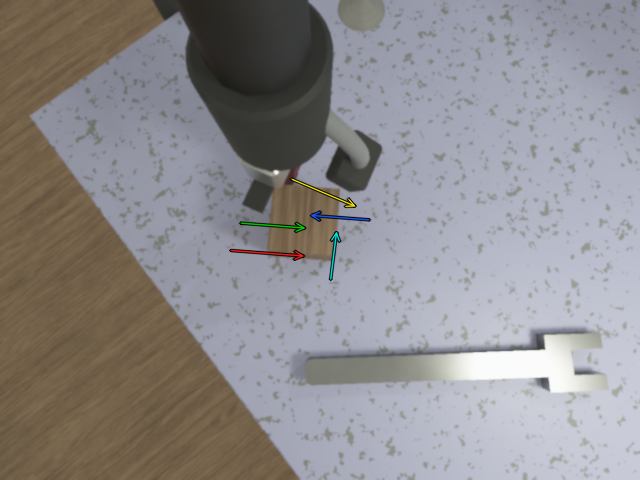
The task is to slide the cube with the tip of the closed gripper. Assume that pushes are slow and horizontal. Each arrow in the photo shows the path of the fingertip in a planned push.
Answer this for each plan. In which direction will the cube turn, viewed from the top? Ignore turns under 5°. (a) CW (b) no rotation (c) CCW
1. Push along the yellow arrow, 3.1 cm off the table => a
